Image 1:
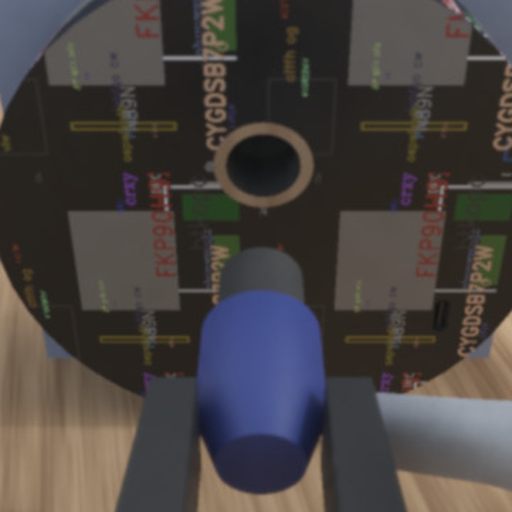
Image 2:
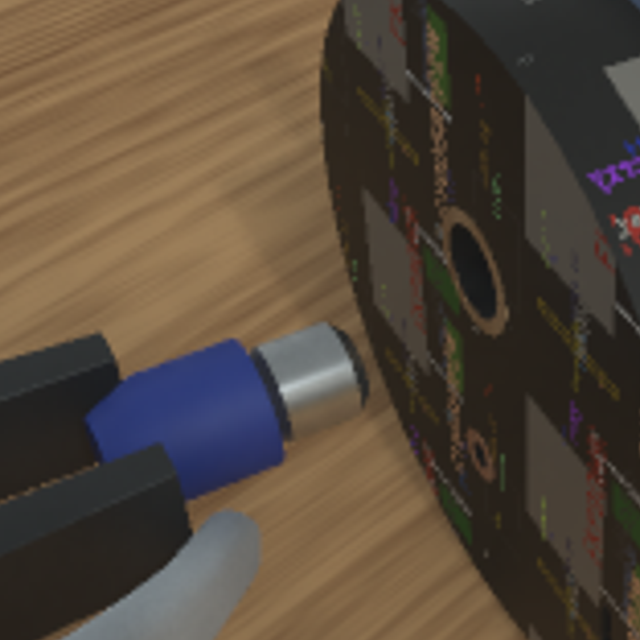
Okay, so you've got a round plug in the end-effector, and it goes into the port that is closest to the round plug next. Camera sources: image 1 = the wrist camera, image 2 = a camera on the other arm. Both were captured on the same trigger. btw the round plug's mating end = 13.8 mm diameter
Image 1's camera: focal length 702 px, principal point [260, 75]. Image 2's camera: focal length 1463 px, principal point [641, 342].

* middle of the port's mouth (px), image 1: [263, 166]
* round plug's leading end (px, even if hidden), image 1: [260, 271]
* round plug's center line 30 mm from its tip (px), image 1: [260, 430]
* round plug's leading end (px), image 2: [354, 364]
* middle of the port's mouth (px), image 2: [473, 272]
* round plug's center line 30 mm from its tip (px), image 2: [137, 446]
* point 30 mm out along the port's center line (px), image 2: [266, 348]
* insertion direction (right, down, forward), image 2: [0.84, -0.34, 0.42]
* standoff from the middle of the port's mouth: 18.4 mm
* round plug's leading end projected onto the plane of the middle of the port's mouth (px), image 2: [473, 318]
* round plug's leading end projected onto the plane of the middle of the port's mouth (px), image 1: [260, 205]
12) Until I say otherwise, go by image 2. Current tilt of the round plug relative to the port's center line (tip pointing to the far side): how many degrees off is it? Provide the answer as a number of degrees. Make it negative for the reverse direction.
0
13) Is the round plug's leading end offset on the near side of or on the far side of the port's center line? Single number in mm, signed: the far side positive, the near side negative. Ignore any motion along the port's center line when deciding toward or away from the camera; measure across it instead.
+6.7
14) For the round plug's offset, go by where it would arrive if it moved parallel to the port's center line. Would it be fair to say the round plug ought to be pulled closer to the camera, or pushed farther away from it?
pulled
